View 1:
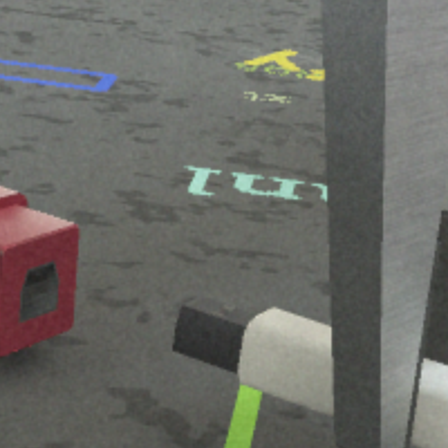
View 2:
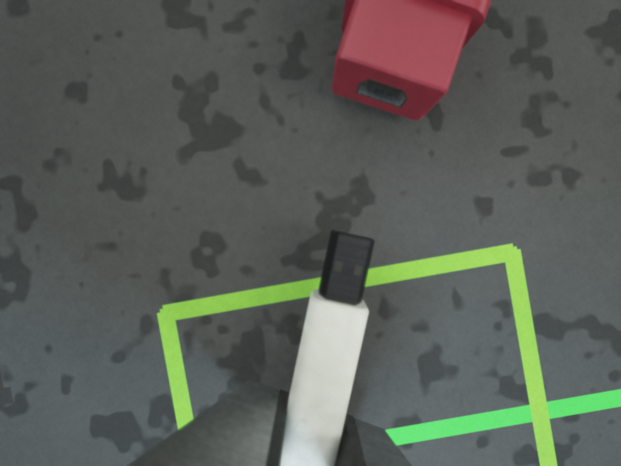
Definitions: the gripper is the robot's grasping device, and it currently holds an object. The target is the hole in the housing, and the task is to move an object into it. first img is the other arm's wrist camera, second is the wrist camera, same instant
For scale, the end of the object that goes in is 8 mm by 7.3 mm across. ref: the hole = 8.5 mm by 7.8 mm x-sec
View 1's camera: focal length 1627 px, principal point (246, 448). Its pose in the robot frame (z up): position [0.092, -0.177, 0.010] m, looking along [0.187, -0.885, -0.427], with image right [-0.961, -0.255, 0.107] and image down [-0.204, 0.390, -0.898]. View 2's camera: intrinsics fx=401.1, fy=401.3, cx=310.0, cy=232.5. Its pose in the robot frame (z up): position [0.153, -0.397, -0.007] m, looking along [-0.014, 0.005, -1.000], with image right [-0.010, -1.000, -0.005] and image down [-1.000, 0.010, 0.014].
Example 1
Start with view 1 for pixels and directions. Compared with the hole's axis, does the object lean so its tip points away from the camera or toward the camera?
Toward
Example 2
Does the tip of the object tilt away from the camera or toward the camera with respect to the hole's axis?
Toward
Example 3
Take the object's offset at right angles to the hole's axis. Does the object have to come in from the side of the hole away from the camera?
Yes
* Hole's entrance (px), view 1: (39, 290)
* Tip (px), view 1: (187, 321)
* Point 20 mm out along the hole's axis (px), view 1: (138, 326)
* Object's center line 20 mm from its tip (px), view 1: (302, 361)
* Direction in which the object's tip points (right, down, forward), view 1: [-0.88, -0.33, 0.35]
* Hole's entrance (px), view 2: (382, 92)
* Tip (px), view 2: (353, 235)
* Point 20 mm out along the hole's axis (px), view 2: (348, 194)
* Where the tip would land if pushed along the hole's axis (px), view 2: (400, 94)
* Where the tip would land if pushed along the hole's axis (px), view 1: (52, 274)
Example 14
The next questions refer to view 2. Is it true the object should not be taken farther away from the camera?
No
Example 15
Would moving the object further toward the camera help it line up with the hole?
No
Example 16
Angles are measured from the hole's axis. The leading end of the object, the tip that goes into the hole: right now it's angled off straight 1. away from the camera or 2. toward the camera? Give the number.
2
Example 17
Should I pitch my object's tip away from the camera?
Yes.
